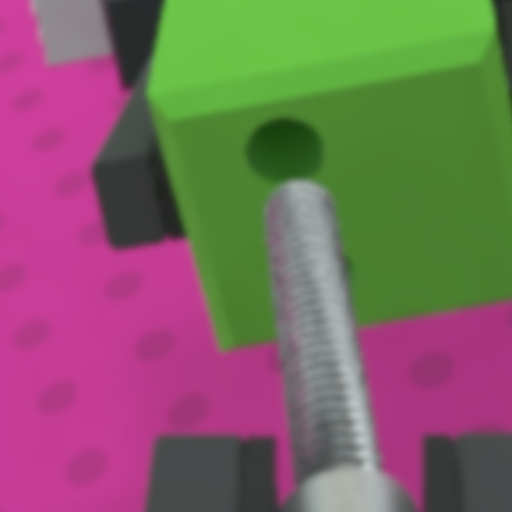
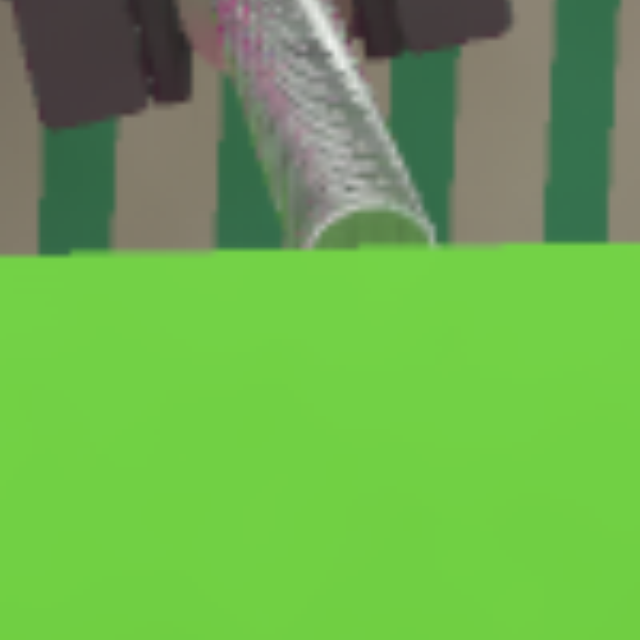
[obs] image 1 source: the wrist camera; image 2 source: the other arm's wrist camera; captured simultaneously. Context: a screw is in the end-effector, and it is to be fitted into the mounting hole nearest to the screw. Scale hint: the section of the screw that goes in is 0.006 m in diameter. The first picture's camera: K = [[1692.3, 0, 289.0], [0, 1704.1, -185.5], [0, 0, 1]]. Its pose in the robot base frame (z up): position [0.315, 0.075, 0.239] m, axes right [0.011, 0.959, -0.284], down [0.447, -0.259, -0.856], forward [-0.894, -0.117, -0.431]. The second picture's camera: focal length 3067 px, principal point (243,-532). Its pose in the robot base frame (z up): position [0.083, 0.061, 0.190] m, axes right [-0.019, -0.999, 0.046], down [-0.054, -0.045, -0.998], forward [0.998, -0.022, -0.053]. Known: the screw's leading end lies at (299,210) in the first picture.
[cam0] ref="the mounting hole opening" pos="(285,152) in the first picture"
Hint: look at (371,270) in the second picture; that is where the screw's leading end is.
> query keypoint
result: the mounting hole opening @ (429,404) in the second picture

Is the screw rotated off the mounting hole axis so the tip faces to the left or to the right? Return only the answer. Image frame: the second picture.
Right
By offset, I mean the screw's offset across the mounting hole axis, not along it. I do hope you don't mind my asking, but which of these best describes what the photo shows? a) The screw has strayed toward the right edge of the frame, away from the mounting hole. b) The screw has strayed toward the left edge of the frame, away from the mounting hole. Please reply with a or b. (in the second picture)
b
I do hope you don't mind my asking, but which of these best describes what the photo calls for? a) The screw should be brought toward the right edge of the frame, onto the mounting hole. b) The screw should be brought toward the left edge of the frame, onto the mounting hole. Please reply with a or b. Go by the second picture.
a
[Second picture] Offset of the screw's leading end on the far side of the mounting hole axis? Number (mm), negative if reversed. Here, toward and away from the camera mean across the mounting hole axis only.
-0.8
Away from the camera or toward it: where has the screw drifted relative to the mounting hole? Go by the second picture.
Toward it
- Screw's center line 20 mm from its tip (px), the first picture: (322,368)
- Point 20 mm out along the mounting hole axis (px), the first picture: (279,291)
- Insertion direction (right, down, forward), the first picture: [0.02, -0.34, 0.94]
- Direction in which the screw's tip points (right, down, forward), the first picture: [-0.08, -0.34, 0.94]
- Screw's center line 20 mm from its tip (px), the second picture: (306,98)
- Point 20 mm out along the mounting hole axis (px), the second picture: (395,188)
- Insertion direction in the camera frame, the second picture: [0.01, 0.17, -0.99]
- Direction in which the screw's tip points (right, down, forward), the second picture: [0.11, 0.15, -0.98]
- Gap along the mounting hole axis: 10.4 mm
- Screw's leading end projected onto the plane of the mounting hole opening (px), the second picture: (386,390)
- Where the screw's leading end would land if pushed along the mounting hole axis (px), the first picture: (301,143)
